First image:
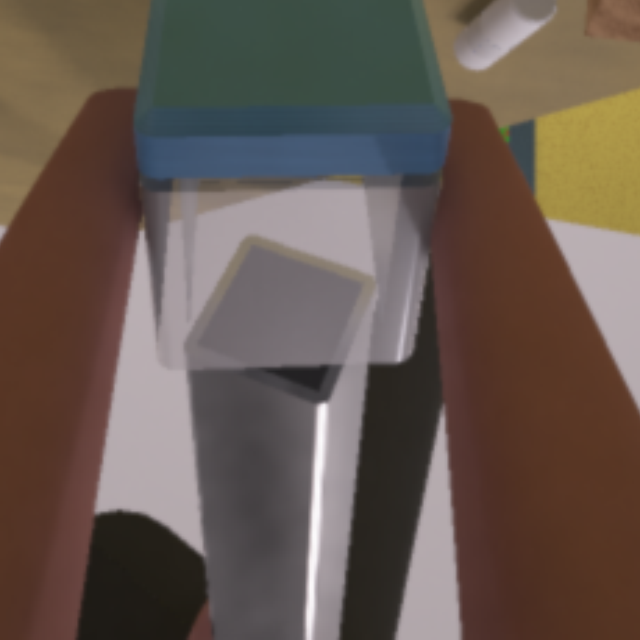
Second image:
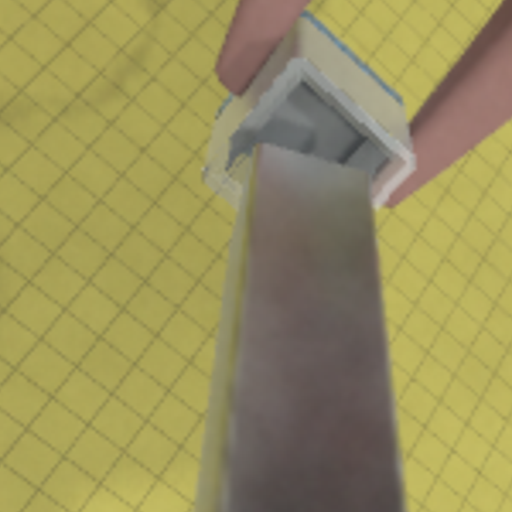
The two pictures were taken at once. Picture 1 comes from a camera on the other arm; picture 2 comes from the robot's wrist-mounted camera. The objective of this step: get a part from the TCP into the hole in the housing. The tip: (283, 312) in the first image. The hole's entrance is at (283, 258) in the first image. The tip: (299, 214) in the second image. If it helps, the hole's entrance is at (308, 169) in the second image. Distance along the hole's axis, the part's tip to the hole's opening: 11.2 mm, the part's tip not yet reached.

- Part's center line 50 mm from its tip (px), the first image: (280, 540)
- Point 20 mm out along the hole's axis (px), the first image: (279, 382)
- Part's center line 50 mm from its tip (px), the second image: (294, 428)
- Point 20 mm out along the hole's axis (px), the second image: (307, 228)
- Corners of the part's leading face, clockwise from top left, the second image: (255, 140), (373, 173), (339, 282), (227, 253)
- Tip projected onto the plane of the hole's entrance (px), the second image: (300, 182)
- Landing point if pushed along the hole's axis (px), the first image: (285, 239)
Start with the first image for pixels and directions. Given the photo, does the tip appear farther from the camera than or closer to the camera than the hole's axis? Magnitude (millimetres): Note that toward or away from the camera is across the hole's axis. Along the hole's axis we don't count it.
Farther, 2 mm
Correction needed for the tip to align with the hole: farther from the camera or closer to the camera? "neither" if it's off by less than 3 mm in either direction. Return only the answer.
neither
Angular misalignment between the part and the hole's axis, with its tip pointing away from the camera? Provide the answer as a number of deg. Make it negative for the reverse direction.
-1
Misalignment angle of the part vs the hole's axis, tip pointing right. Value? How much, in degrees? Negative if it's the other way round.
-1
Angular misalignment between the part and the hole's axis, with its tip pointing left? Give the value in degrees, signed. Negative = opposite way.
1
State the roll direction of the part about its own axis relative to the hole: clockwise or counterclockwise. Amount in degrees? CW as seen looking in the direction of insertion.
Counterclockwise, 25°
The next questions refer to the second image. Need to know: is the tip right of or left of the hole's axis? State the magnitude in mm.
Left, 1 mm
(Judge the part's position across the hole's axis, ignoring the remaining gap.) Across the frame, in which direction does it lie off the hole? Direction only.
left
